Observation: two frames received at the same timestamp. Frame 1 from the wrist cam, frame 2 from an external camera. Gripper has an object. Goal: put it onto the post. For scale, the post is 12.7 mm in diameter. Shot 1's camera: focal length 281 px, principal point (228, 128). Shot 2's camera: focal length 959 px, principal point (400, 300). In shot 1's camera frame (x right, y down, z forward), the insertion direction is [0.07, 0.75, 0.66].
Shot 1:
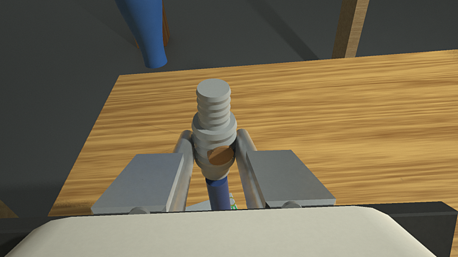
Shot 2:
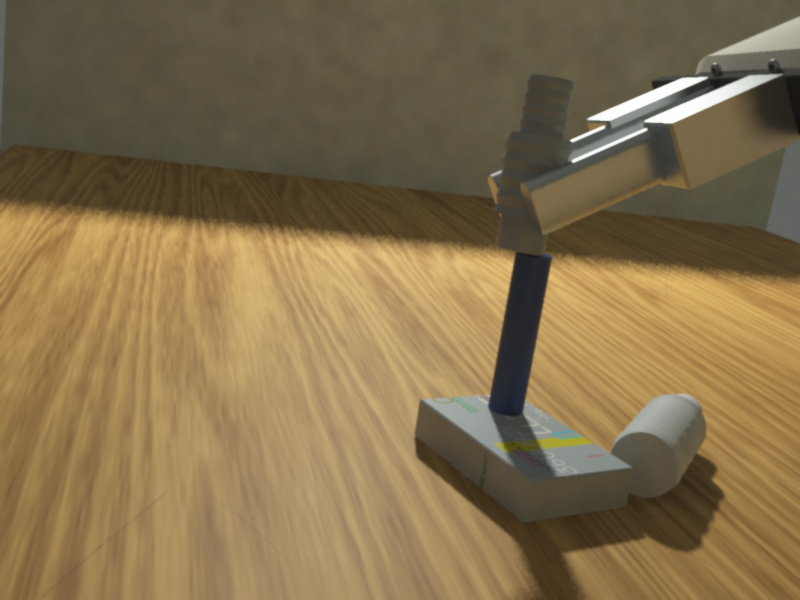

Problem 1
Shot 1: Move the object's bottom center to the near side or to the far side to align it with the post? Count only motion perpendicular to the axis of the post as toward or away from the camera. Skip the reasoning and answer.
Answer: near side
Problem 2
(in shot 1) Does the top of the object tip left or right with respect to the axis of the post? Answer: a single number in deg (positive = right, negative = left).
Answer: +4.6
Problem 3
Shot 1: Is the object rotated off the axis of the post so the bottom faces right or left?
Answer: left
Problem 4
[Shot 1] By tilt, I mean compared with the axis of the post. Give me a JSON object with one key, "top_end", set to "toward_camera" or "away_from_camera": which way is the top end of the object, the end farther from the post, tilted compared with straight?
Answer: {"top_end": "toward_camera"}
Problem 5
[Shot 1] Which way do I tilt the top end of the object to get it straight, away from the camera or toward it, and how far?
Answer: Away from the camera, 3.0 degrees
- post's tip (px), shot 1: (216, 177)
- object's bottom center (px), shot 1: (215, 168)
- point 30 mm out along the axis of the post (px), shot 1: (210, 140)
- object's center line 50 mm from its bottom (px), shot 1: (213, 102)
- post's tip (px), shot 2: (534, 254)
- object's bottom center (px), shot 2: (519, 250)
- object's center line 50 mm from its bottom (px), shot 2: (546, 103)
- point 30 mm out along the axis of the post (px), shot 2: (549, 167)
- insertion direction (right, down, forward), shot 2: [-0.14, 0.96, 0.25]
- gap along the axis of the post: 0.9 mm
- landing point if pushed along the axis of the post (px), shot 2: (519, 253)
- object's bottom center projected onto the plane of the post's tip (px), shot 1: (215, 169)
